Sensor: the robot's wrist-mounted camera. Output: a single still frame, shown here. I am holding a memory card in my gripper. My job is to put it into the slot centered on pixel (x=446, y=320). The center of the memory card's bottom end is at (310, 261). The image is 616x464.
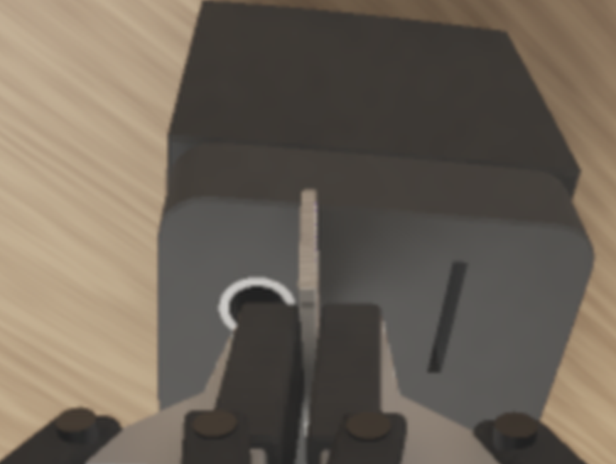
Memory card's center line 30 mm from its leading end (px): (310, 363)
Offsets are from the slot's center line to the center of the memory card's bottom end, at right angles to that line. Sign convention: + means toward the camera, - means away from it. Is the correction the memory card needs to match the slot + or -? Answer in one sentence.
The correction is -.
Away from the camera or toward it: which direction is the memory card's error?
Toward the camera.
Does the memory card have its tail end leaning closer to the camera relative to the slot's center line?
Yes
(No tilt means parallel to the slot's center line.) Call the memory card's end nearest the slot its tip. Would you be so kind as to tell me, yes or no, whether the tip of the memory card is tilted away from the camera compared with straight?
Yes
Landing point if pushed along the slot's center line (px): (310, 253)
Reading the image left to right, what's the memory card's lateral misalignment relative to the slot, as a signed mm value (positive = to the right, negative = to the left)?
-20.6 mm
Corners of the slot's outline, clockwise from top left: (452, 261), (468, 262), (440, 373), (426, 373)
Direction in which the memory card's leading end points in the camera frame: [-0.07, -0.45, 0.89]
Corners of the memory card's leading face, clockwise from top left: (301, 190), (315, 190), (319, 327), (306, 328)
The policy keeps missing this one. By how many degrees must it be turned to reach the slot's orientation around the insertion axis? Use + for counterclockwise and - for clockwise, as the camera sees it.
-7°
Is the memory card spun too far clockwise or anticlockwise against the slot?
anticlockwise
